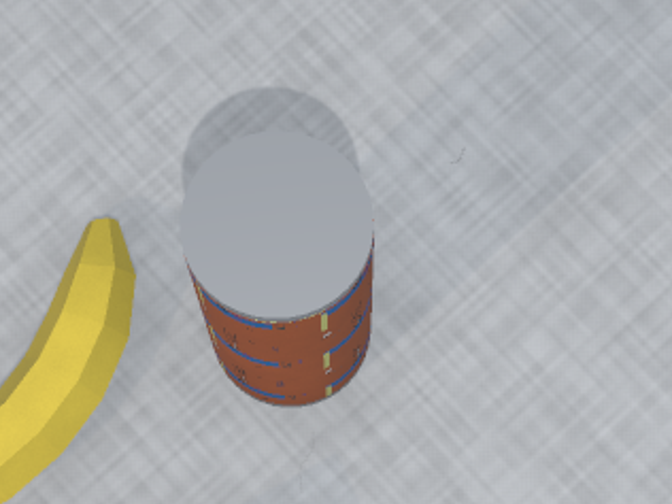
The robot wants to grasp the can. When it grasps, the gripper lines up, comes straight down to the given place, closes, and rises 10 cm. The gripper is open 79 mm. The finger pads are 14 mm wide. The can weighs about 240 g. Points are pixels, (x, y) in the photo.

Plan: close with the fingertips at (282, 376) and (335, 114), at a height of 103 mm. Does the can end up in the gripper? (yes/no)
yes
